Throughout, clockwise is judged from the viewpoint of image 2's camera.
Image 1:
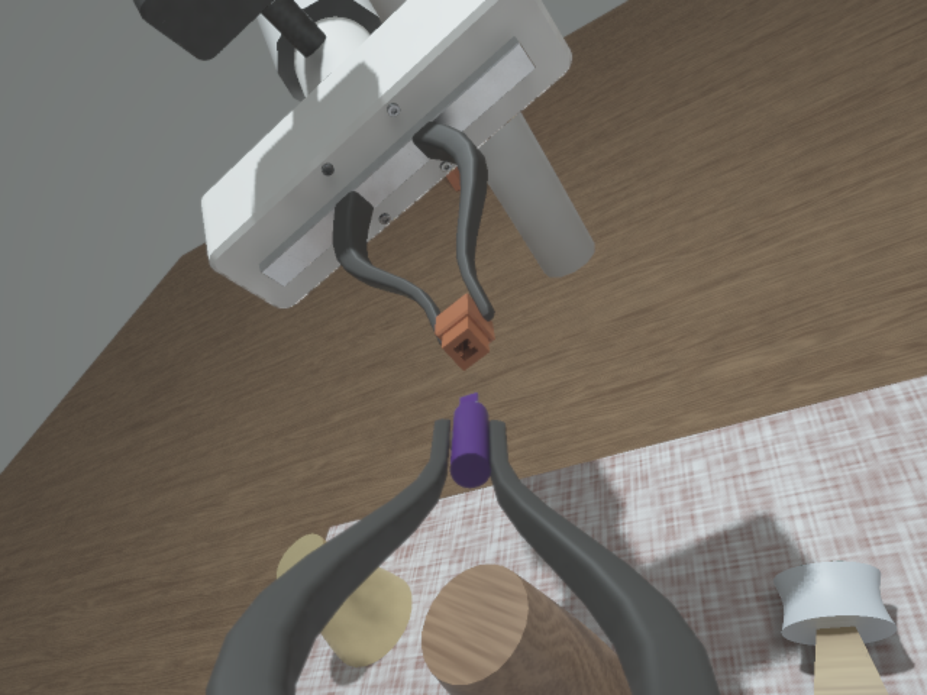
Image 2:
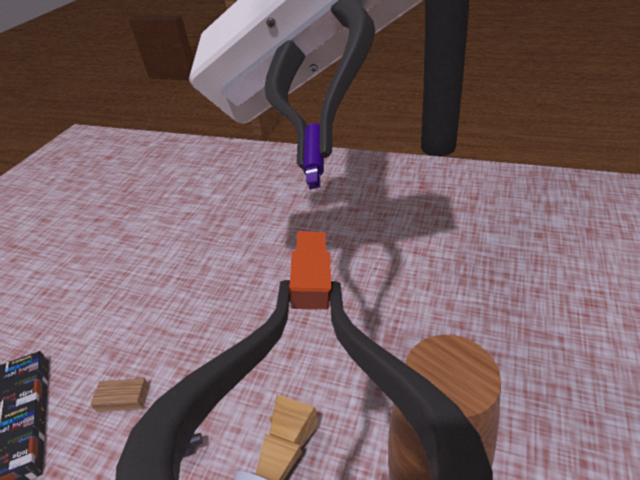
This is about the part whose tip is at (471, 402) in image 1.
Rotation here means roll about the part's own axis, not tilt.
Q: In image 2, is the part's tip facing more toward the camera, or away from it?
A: toward
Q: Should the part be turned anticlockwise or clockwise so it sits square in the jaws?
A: anticlockwise
